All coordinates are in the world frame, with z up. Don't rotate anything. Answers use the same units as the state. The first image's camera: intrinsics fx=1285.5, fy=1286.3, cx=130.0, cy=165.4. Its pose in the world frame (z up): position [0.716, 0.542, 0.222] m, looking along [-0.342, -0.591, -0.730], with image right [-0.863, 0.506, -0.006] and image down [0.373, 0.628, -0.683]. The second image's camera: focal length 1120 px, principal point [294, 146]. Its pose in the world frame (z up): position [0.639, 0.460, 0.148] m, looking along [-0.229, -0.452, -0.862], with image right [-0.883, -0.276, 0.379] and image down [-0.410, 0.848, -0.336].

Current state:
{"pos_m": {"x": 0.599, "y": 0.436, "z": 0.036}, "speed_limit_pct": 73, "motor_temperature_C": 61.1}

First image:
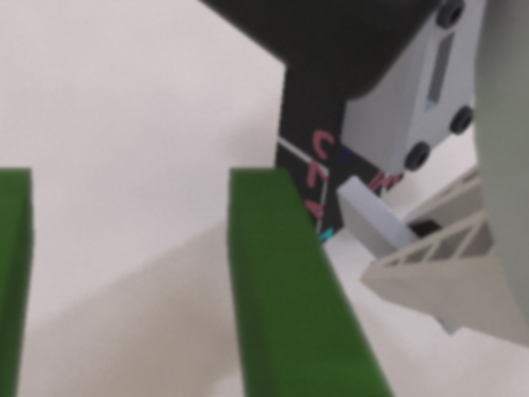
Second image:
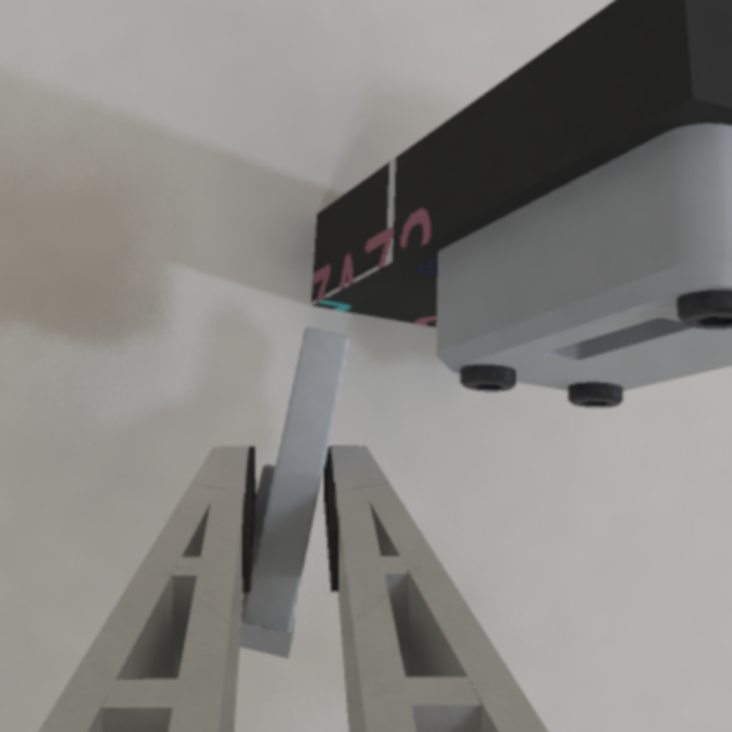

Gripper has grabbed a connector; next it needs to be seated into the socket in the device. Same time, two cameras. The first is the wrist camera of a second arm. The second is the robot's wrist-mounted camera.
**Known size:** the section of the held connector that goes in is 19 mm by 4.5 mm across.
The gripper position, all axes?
{"x": 0.599, "y": 0.436, "z": 0.036}
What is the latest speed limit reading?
73%
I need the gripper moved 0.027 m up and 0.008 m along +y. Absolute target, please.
{"x": 0.599, "y": 0.444, "z": 0.063}
